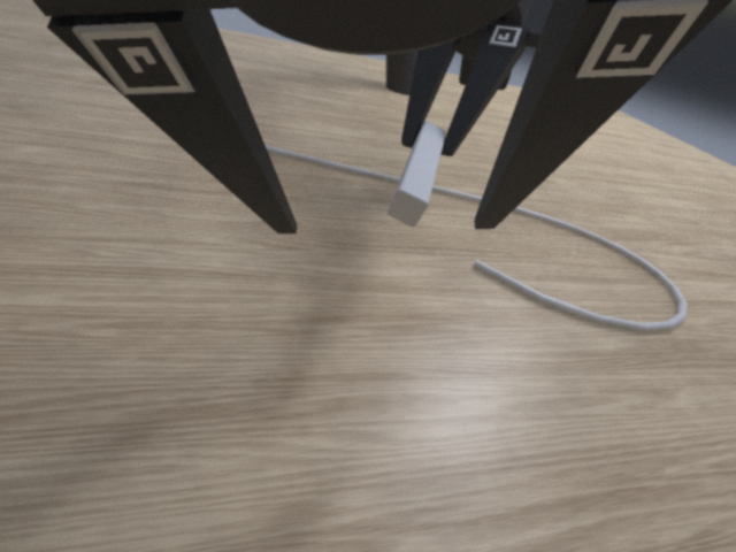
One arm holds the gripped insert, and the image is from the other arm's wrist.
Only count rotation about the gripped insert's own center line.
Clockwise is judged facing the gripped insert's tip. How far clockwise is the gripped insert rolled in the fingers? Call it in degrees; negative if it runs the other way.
19
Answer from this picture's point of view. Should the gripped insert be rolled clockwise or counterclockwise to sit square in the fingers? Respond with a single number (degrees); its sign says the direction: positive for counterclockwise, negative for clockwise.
19
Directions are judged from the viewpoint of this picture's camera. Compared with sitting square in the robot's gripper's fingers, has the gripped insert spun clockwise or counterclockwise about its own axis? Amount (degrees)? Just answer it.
clockwise, 19 degrees
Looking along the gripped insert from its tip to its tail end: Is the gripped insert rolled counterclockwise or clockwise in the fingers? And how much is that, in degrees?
clockwise, 19 degrees
